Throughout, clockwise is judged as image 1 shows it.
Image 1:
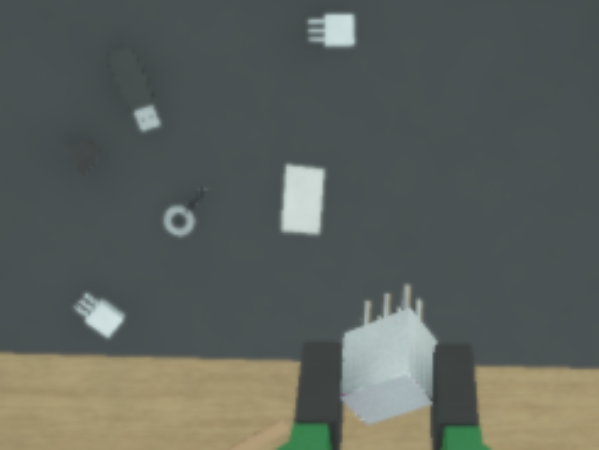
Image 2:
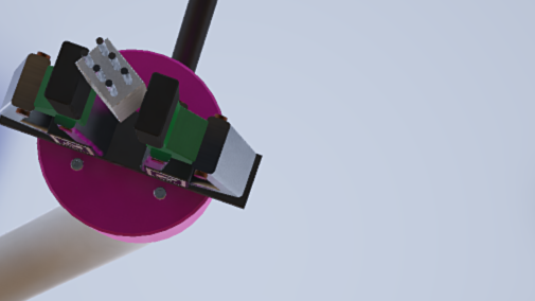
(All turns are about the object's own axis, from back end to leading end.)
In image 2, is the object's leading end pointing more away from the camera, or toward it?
Toward
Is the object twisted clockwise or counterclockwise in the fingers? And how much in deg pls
Counterclockwise, 32 degrees
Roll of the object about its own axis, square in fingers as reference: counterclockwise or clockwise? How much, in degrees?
Counterclockwise, 32 degrees
